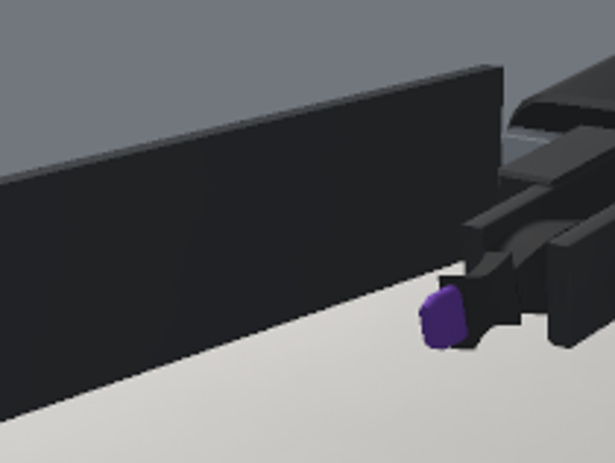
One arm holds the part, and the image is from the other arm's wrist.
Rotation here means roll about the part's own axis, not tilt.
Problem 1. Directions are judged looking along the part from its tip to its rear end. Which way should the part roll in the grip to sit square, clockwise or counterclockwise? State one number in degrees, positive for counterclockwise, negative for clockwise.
-9.8
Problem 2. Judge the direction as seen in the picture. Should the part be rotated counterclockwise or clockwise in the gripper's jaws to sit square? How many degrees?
clockwise, 9.8 degrees
